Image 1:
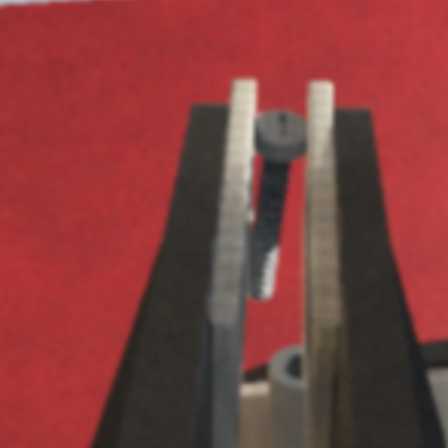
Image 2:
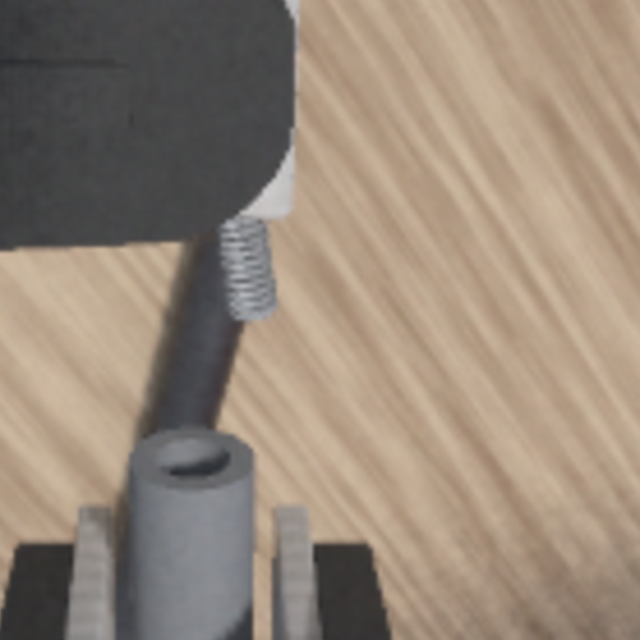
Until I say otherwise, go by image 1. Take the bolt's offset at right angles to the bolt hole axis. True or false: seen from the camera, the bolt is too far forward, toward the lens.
False

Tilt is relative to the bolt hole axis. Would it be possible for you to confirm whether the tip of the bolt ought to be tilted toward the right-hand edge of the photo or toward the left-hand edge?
It ought to be tilted toward the right-hand edge.

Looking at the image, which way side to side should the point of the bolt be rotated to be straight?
Right

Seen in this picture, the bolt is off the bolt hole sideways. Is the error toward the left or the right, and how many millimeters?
Toward the left, 5 mm

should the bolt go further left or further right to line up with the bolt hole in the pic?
further right

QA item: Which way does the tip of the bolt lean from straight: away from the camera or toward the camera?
The tip leans 7° away from the camera.
